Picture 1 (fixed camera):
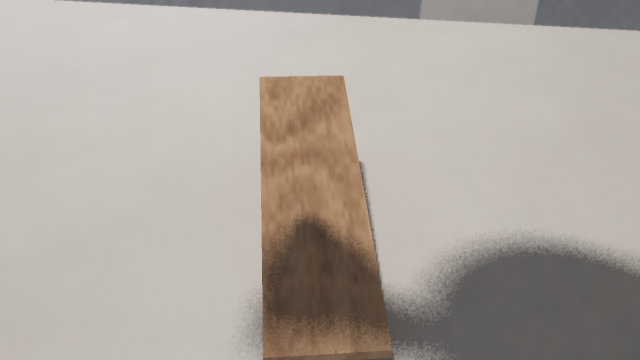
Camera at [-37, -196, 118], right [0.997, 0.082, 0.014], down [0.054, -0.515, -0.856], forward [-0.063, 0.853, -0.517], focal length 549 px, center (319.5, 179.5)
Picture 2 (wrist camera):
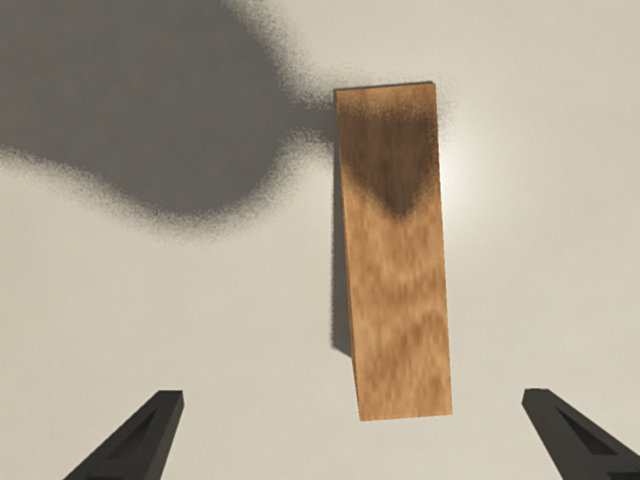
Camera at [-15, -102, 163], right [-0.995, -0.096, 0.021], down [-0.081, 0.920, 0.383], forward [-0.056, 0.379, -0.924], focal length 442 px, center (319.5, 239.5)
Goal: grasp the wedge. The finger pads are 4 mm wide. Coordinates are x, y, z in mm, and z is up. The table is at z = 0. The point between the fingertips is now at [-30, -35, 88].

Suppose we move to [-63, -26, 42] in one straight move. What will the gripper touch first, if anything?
Nothing

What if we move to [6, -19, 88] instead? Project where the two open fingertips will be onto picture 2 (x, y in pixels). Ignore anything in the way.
[19, 442] and [349, 439]

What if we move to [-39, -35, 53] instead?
[245, 314] and [499, 314]

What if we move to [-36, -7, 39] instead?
[241, 361] and [455, 360]
